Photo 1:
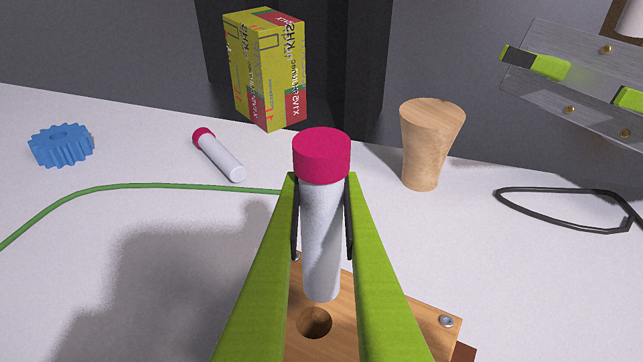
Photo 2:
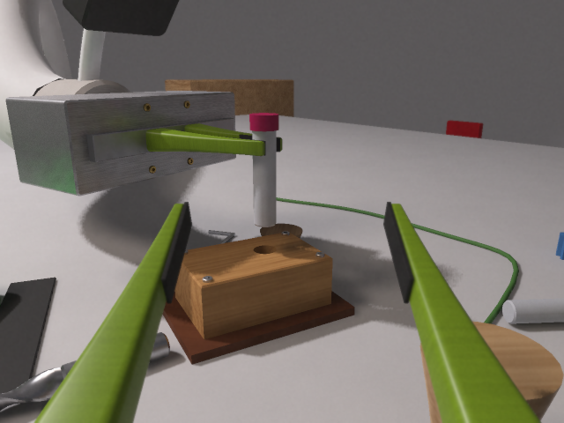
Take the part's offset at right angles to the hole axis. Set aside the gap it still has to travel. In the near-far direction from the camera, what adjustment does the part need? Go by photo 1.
Move it nearer the camera.
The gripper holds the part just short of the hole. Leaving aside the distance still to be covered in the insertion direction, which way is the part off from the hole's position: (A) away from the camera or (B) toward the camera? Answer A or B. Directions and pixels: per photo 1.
A
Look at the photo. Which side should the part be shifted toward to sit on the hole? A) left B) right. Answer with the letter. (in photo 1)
A
